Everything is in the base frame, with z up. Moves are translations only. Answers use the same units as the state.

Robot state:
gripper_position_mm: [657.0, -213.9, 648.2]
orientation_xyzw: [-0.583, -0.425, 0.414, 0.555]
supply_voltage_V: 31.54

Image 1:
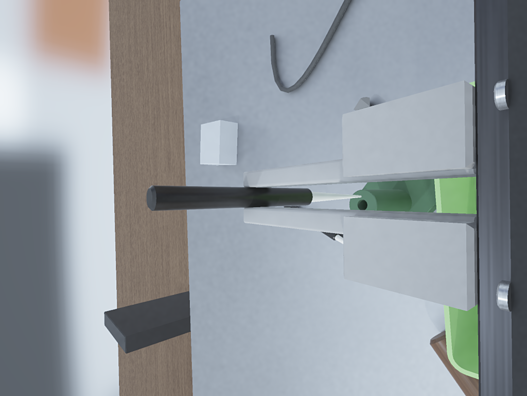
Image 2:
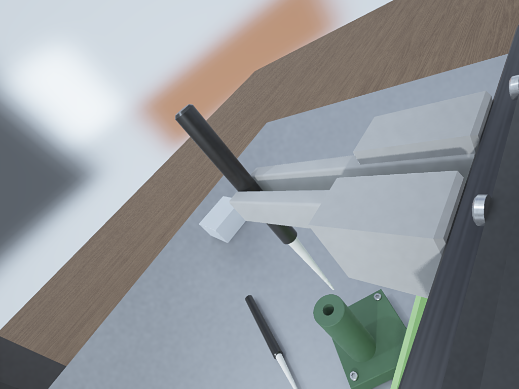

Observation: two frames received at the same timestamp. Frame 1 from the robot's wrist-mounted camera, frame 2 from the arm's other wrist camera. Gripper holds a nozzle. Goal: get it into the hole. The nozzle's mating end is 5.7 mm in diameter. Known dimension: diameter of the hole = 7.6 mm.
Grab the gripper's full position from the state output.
[657.0, -213.9, 648.2]

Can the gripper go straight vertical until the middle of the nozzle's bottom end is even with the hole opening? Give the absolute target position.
[657.0, -213.9, 628.0]
